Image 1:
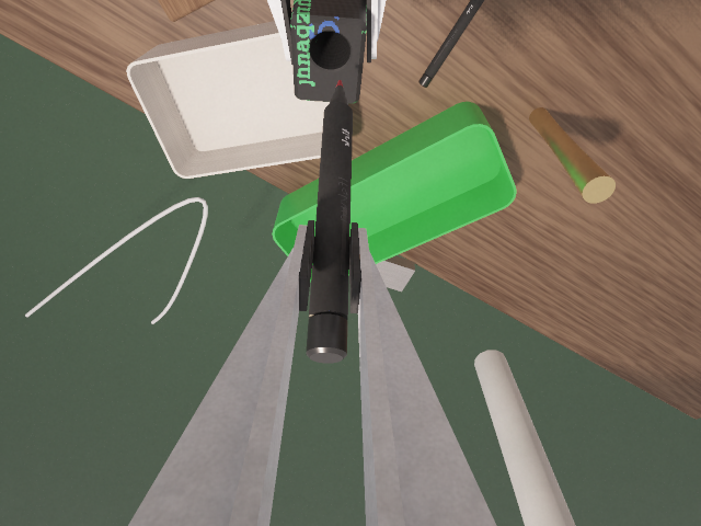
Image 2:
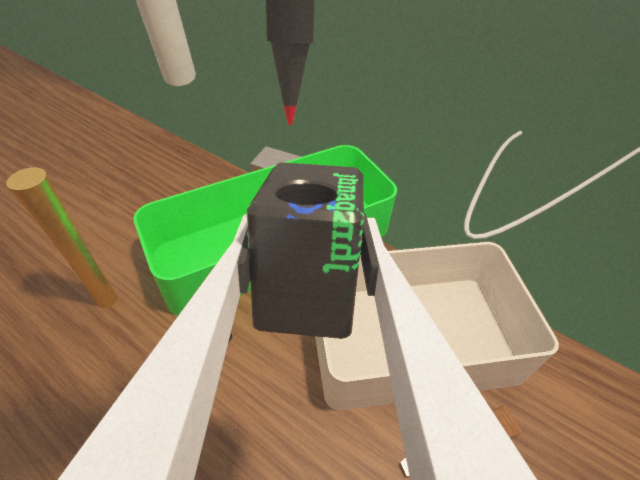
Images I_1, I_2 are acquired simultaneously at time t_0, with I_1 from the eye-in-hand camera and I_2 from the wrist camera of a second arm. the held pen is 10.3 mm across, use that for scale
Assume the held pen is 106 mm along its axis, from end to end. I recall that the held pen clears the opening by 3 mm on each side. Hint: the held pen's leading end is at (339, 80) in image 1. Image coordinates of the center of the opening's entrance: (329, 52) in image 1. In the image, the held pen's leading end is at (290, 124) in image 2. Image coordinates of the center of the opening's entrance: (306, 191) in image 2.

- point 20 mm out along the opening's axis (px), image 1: (327, 85)
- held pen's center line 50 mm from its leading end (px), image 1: (334, 183)
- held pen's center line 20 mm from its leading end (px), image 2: (290, 31)
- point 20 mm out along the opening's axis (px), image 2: (308, 113)
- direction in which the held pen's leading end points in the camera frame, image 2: [-0.04, 0.88, 0.48]
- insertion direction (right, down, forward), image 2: [-0.04, 0.88, 0.48]
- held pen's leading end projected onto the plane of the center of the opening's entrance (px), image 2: (289, 190)
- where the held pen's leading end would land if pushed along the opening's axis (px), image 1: (341, 53)
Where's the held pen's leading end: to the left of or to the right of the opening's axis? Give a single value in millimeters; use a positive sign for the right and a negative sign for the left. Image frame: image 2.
-4.5
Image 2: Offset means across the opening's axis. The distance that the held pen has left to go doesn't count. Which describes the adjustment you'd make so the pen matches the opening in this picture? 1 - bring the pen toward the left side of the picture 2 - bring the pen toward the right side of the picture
2
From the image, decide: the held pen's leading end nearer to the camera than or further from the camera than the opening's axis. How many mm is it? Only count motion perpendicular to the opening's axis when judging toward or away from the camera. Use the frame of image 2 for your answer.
further, 0.6 mm
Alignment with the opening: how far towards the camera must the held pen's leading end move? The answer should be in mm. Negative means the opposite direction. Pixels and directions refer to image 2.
0.6
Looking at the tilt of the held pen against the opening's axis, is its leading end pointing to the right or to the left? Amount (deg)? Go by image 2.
0°
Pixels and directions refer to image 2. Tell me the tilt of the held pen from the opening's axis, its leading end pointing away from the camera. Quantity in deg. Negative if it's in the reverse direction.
0
